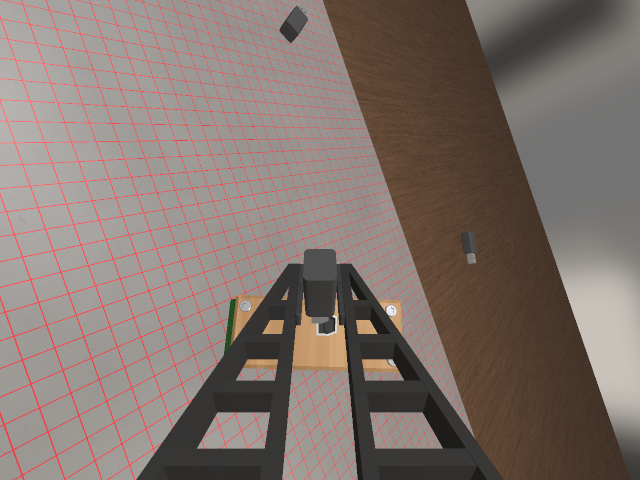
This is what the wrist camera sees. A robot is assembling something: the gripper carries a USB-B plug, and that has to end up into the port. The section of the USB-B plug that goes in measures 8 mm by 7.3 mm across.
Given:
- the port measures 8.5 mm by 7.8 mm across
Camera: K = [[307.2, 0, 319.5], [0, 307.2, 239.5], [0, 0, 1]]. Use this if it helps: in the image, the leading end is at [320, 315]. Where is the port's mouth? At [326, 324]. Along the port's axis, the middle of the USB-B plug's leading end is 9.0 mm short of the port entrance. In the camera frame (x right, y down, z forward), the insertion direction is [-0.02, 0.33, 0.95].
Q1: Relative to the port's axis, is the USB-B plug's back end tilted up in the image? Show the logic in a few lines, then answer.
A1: Leading end at [320, 315]
30 mm back along its center line: [320, 278]
If it were straight, that would be at [321, 307]
The difference has a component of 29.6 px up in the image
At about 2.8 px/mm, that's 29.6 / 2.8 = 10.6 mm
Its back end leans asin(10.6 / 30) = 21° that way, so its leading end points down in the image
Final answer: yes

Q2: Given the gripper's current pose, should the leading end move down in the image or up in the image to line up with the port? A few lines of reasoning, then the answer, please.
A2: Leading end at [320, 315], port at [326, 324]
Gap along the axis ≈ 9.0 mm
Pushed straight in, it lands at [319, 316]
Its miss has a component of 7.3 px up in the image
Scale that way ≈ 2.2 px/mm
Offset = 7.3 / 2.2 = 3.3 mm
Final answer: down

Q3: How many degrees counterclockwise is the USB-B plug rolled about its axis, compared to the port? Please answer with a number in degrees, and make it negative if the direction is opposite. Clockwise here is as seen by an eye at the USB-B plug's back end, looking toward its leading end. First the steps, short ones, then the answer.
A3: Across its leading end, its midline runs from [311, 315] to [328, 315]
Matched to the port, that would run from [311, 314] to [328, 315]
So it's rolled about 1° counterclockwise
Final answer: +1

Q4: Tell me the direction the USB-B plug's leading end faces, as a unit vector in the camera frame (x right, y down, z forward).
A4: [0.00, 0.64, 0.77]

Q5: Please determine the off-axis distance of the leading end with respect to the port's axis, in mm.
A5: 4.8 mm
